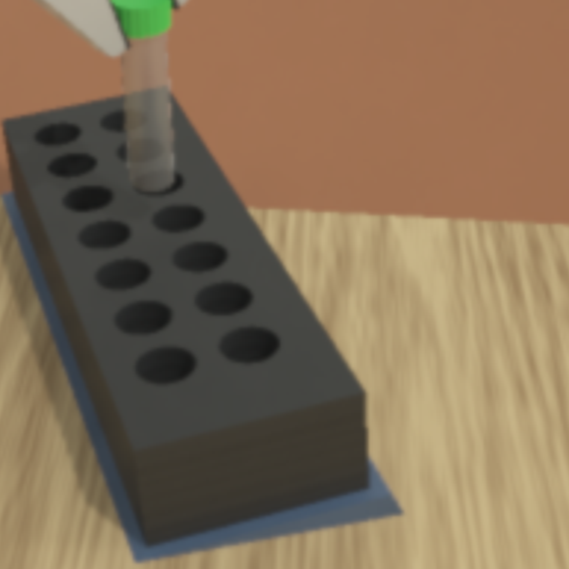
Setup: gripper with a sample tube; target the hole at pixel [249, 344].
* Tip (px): (152, 181)
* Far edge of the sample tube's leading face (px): (151, 170)
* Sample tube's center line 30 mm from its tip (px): (142, 39)
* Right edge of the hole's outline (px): (280, 341)
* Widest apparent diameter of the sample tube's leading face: 40 px
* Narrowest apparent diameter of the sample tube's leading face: 22 px
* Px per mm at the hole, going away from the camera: 3.6
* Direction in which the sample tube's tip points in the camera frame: [0.05, 0.86, 0.51]
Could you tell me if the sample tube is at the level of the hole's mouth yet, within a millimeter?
No
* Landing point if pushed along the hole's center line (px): (157, 223)
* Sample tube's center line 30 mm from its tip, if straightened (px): (136, 35)
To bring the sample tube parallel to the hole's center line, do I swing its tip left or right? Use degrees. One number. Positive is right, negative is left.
+2
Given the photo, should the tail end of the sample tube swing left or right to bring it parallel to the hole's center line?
Left
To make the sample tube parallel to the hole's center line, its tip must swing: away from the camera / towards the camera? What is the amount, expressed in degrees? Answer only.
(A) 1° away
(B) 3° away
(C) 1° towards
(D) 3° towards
D
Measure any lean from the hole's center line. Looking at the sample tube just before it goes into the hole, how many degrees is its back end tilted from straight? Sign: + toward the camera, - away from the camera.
+3°
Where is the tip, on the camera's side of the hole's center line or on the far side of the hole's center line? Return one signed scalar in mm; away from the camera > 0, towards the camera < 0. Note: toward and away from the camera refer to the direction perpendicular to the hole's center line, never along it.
+41.2
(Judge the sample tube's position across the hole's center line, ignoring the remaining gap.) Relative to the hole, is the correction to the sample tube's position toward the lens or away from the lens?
Toward the lens
